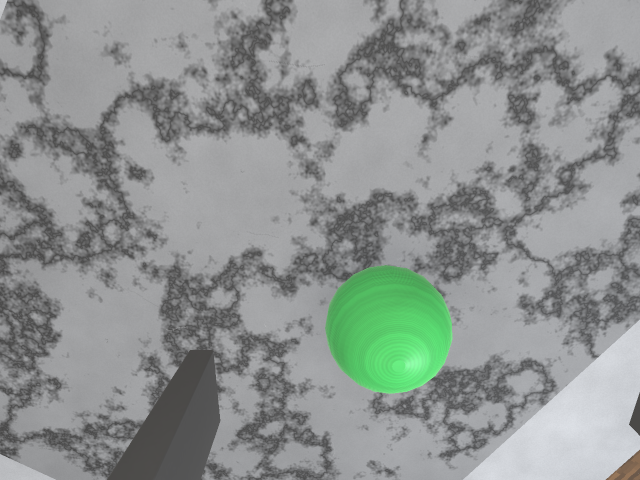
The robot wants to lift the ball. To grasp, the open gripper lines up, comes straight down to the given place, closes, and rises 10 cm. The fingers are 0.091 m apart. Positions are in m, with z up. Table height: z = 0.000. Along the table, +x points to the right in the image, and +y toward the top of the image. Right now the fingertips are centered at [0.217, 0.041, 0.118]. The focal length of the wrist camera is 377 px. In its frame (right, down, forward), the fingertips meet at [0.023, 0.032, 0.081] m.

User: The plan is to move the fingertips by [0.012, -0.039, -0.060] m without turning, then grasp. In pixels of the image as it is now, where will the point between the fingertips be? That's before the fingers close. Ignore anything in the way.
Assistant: [410, 363]

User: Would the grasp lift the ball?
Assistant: No
